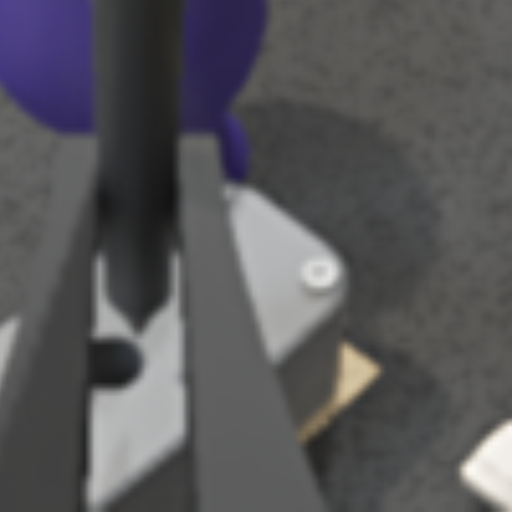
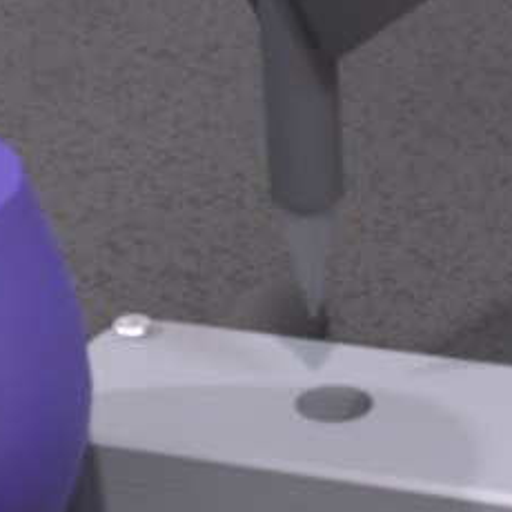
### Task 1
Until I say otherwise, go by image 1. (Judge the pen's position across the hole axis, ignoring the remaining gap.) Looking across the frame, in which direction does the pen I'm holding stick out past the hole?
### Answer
To the right.

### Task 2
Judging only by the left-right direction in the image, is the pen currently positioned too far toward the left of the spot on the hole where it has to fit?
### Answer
No

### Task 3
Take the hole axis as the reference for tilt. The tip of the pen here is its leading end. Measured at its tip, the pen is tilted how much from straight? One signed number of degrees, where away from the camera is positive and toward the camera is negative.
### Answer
+2°

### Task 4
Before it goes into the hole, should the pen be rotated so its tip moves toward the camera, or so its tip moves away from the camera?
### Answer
It should be rotated so its tip moves toward the camera.

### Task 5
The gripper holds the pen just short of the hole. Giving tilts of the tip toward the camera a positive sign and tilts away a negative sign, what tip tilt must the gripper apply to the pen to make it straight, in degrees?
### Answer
+2°

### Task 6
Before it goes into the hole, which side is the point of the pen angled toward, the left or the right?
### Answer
It's angled toward the left.
